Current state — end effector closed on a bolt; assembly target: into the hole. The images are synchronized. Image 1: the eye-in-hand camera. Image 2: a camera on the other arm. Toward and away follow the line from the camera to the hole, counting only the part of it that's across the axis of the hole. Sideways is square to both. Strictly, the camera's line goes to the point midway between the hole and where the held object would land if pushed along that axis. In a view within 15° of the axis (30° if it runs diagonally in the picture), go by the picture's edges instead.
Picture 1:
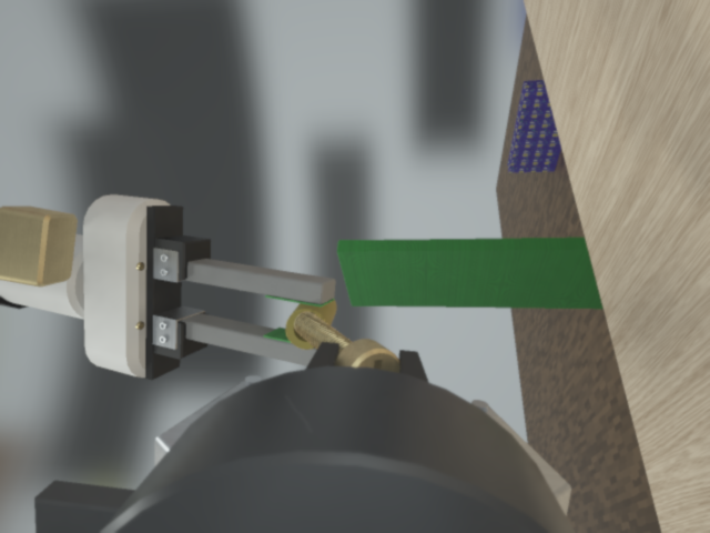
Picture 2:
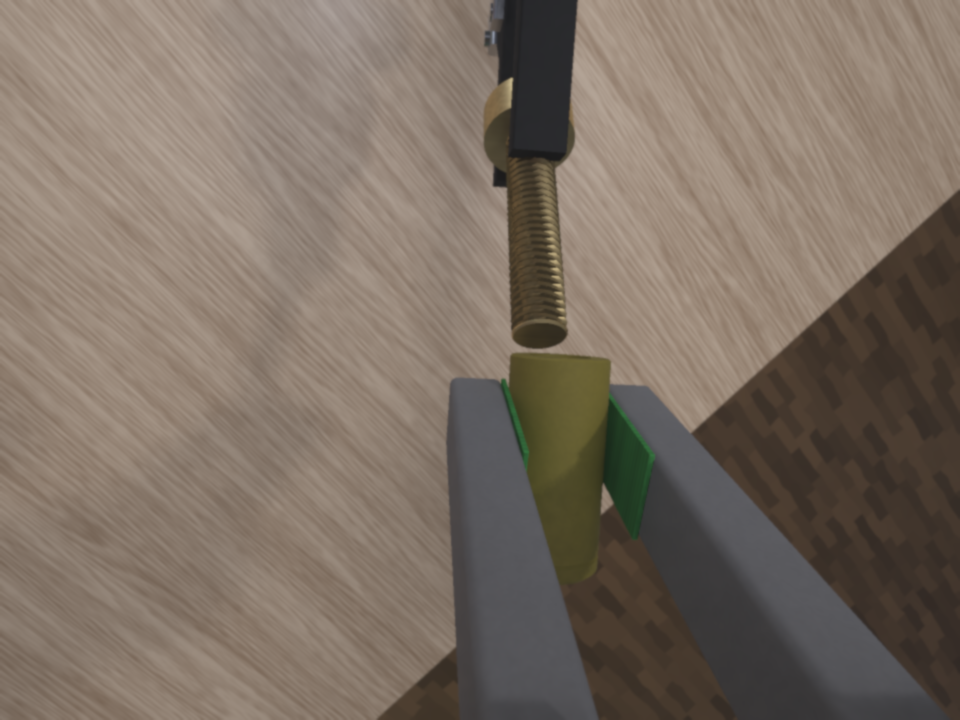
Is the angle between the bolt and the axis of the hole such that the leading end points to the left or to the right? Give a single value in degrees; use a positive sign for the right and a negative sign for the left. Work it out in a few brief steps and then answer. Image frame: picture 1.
Leading end at (305,322)
50 mm back along its center line: (353,362)
If it were straight, that would be at (281,361)
The difference has a component of 63.3 px to the right
At about 2.69 px/mm, that's 63.3 / 2.69 = 23.5 mm
Its rear end leans asin(23.5 / 50) = 28° that way, so its leading end points to the left
Answer: -28

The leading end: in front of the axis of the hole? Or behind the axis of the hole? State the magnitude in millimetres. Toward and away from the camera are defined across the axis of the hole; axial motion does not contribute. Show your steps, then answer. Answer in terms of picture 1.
Picture 1: leading end at (305,322), hole at (306,329)
Picture 2: leading end at (539,336), hole at (560,356)
Let g be the gap along the axis, d the offset away from picture 1's camera, and s the offset to the right in picture 1
s ≈ -2.0 mm
In picture 1 it looks -2.6 mm out along the axis: 0.34 g + 0.94 d + 0.01 s = -2.6
In picture 2 it looks 3.8 mm out along the axis: 1.0 g - 0.01 d + 0.05 s = 3.8
Solving: g = 3.9 mm, d = -4.1 mm
Answer: in front, 4.1 mm
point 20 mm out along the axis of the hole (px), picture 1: (298,343)
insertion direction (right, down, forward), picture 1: [0.06, -0.16, 0.98]
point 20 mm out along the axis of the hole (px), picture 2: (566,258)
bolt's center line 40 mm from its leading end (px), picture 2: (531,189)
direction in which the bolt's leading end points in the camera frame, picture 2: [0.00, 0.89, -0.46]
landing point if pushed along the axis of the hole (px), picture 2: (538,355)
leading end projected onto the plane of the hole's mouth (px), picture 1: (306,320)
